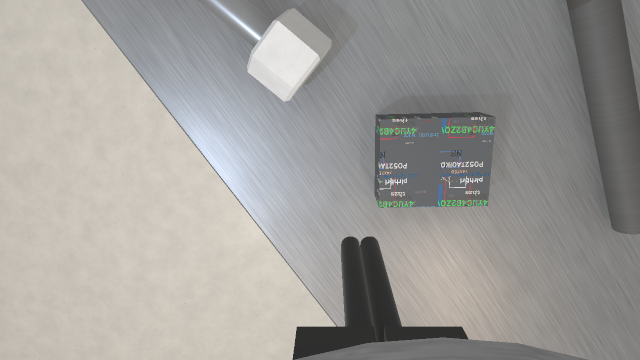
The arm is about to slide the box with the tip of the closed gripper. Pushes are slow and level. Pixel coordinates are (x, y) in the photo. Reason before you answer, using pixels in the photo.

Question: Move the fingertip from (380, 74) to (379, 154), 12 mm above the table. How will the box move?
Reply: Center of mass: (430, 159)
Looking along the push, its line passes 42 mm right of the center of mass.
Pushing on the right turns it counterclockwise.
Answer: It slides, and turns counterclockwise by about 30° (seen from above).
